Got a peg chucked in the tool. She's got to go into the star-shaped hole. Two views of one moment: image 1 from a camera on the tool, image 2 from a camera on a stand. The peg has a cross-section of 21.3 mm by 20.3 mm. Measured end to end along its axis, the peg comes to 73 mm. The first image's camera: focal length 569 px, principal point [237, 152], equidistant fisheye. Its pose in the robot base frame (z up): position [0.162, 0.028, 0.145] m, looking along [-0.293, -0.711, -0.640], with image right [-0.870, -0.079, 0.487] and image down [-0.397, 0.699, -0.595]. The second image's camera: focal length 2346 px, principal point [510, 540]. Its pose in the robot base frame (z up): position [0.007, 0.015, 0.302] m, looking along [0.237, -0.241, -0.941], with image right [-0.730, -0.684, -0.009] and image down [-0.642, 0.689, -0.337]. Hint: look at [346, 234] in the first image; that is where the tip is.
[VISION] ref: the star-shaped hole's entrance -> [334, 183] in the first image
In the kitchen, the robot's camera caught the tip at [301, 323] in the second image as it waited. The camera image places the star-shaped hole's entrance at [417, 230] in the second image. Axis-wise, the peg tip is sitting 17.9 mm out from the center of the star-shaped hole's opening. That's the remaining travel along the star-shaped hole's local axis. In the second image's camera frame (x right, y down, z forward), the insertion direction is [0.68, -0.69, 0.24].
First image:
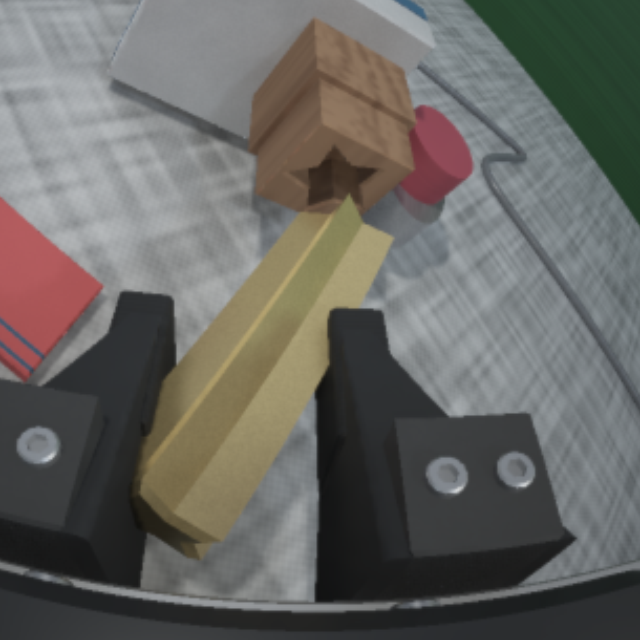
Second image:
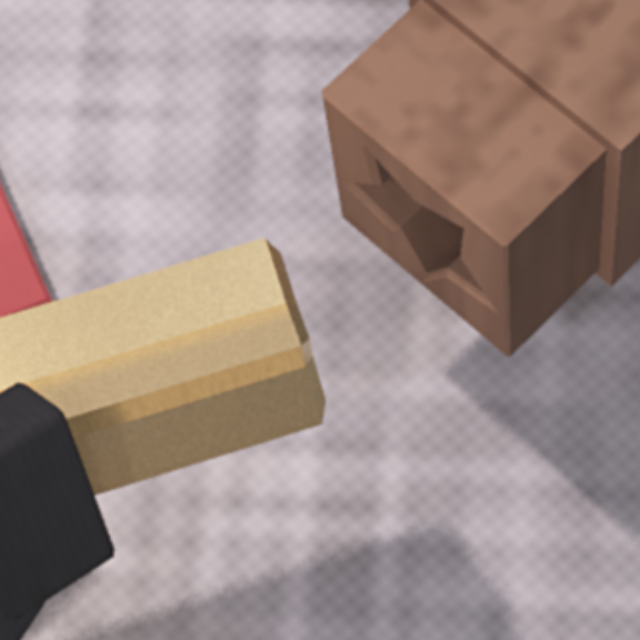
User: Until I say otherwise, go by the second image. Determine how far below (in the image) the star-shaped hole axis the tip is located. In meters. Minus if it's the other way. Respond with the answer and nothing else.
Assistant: -0.001
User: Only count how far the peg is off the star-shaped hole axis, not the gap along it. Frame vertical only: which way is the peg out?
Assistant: Toward the top
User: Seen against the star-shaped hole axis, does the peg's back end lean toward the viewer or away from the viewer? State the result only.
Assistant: Away
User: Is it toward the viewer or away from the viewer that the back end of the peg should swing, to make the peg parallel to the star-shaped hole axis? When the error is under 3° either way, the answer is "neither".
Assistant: Toward
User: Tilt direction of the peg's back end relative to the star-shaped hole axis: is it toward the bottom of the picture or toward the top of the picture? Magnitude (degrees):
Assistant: 26° up
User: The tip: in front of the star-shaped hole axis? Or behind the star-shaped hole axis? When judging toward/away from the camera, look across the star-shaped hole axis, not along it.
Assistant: In front
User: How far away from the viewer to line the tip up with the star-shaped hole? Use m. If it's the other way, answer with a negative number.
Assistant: 0.003
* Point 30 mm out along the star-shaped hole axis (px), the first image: [338, 289]
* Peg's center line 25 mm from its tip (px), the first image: [300, 307]
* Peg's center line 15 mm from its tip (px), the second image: [168, 364]
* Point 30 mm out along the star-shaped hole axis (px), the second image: [227, 412]
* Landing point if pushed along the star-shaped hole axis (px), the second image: [415, 214]
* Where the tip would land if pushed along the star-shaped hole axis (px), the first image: [342, 174]
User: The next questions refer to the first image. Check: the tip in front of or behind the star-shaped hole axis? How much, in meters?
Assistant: 0.003 m in front
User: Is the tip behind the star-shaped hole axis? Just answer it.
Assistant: No
